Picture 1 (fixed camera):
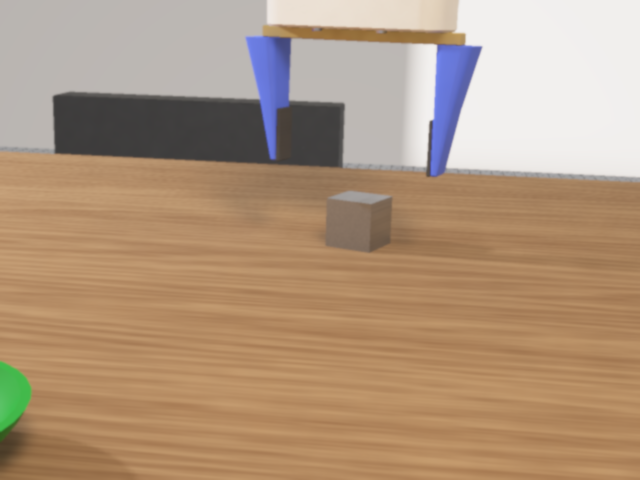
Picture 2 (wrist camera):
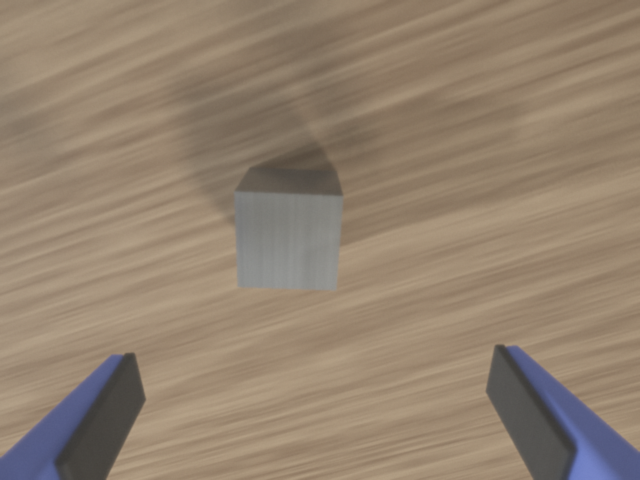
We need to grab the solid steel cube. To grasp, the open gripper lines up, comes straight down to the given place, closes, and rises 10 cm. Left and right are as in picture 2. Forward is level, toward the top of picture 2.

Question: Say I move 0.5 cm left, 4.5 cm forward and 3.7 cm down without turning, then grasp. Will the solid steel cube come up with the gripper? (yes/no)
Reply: no

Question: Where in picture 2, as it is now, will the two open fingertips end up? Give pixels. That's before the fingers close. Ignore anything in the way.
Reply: [146, 149] and [442, 145]

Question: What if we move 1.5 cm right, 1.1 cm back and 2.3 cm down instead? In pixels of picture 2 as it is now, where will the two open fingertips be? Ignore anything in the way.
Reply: [229, 351] and [501, 345]

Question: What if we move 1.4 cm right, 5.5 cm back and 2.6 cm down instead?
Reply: [239, 446] and [472, 440]

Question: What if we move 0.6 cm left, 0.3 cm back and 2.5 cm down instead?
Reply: [156, 323] and [432, 317]
